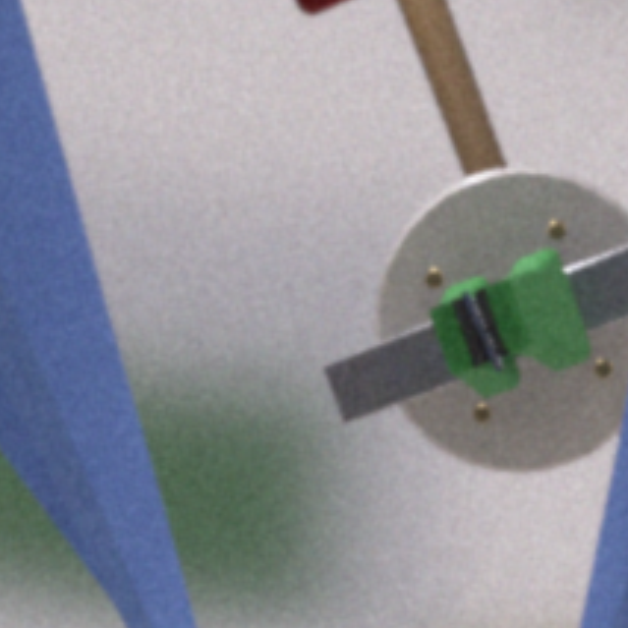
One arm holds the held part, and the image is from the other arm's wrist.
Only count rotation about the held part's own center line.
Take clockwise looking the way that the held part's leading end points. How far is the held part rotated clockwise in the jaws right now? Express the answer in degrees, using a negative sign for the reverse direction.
4

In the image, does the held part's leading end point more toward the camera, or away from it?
toward

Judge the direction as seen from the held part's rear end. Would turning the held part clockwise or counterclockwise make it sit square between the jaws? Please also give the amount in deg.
counterclockwise, 4 deg

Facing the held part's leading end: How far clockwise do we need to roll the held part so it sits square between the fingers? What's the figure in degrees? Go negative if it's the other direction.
4
